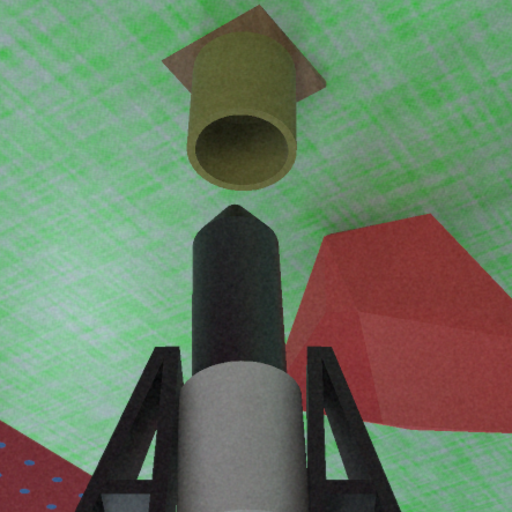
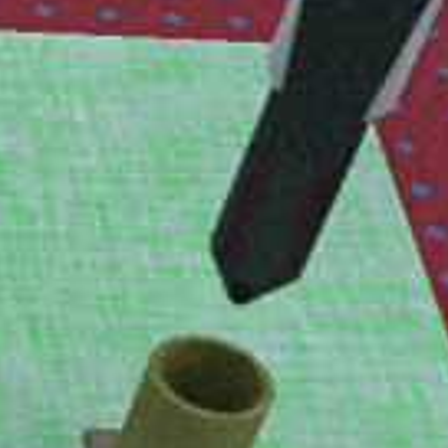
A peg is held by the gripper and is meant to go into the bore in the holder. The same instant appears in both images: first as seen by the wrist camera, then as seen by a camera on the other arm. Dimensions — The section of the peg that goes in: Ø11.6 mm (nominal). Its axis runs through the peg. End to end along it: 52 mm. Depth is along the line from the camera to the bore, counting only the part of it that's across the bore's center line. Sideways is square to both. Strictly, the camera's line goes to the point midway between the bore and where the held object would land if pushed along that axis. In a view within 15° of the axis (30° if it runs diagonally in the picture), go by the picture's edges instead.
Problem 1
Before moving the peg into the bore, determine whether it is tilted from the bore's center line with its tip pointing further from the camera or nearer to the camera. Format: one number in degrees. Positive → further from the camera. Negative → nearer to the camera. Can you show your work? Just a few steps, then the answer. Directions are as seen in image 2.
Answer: Tip at (238, 298)
10 mm back along its center line: (265, 234)
If it were straight, that would be at (265, 232)
The difference has a component of 2.4 px nearer to the camera
At about 4.9 px/mm, that's 2.4 / 4.9 = 0.5 mm
Its tail end leans asin(0.5 / 10) = 3° that way, so its tip points further from the camera
Final answer: 3
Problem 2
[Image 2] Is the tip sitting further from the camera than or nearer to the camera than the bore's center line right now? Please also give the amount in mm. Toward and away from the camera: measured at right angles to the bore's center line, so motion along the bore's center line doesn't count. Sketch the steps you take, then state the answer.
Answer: Image 2: tip at (238, 298), bore at (212, 376)
Image 1: tip at (234, 211), bore at (241, 150)
Let g be the gap along the axis, d the offset away from image 2's camera, and s the offset to the right in image 2
s ≈ -0.8 mm
In image 2 it looks 9.7 mm out along the axis: 0.8 g + 0.6 d = 9.7
In image 1 it looks -0.7 mm across the axis (right is positive): -0.98 d - 0.19 s = -0.7
Solving: g = 11.5 mm, d = 0.9 mm
Final answer: 0.9 mm further
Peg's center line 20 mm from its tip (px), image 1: (237, 321)
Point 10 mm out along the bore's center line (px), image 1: (240, 199)
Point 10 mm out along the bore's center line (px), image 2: (238, 314)
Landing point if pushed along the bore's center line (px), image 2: (207, 370)
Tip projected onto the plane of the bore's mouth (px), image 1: (236, 155)
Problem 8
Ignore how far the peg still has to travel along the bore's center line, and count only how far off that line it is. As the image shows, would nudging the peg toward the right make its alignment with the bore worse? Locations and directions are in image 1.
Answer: No
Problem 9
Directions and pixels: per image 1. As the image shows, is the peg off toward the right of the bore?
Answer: No
